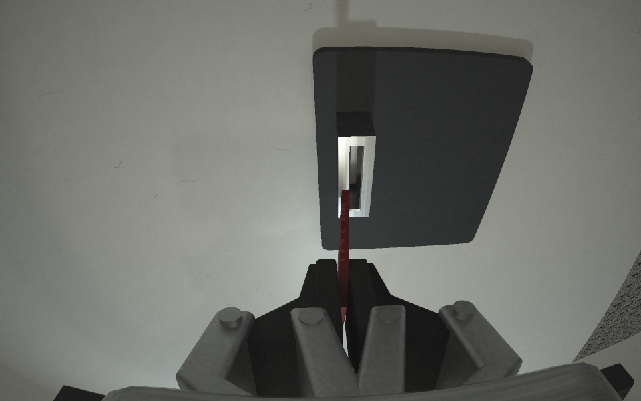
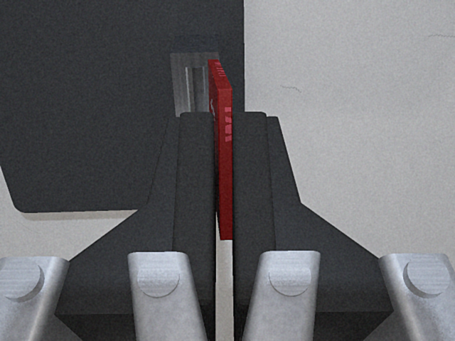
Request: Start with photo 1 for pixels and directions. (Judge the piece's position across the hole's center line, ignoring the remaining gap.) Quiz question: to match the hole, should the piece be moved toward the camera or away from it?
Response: Toward it

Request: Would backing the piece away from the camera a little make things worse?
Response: Yes

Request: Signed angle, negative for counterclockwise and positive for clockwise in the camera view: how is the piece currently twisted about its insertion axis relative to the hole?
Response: 2°

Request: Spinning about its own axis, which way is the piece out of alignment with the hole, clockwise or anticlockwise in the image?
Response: It's out clockwise.

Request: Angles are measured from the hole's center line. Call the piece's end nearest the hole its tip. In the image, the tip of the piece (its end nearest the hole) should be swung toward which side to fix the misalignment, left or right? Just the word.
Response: left

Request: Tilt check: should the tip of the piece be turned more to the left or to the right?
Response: left

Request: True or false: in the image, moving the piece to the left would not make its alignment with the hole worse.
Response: False

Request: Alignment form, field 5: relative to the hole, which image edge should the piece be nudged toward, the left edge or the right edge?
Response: Right edge

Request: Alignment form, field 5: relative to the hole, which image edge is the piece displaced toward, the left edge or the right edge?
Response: Left edge

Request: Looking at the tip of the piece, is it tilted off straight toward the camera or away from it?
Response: Toward

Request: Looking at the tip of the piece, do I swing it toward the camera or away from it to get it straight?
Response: Away
